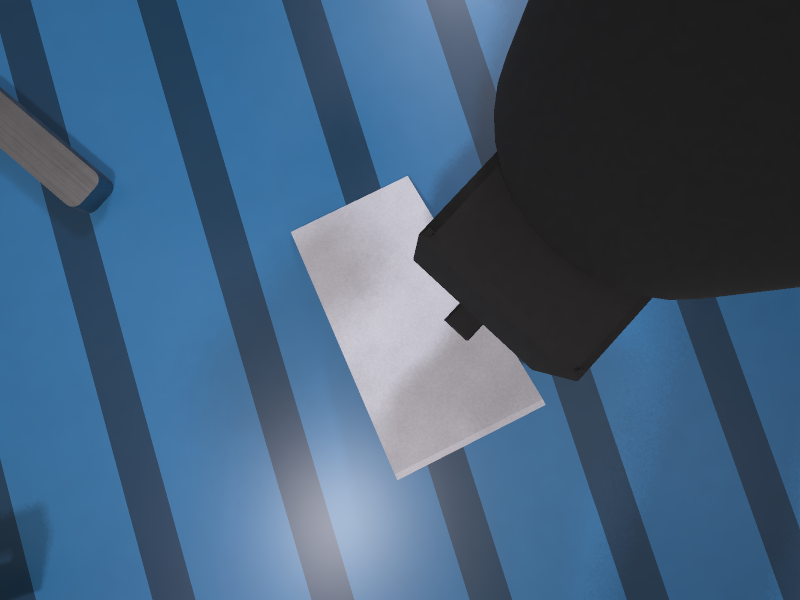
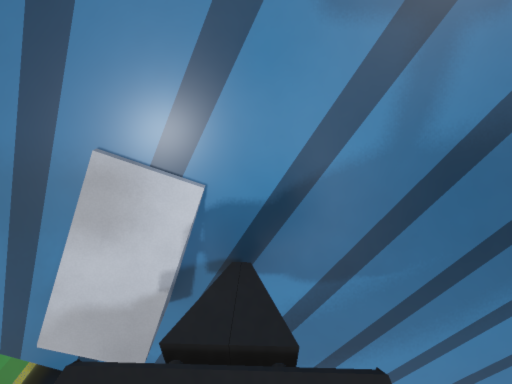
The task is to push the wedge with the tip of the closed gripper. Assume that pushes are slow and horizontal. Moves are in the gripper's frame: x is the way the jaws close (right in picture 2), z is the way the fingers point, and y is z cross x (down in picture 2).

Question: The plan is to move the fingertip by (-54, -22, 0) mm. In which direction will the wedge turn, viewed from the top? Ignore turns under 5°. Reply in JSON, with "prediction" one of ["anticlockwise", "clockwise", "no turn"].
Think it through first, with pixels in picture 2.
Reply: The push goes from (241, 270) to (141, 237).
In picture 2, it goes mostly left.
The center of mass is at (124, 274). Projected to the push's height, it's at (131, 264).
The push's line passes above the center of mass.
Pushing left, above the center of mass, turns it counterclockwise.
Answer: {"prediction": "anticlockwise"}
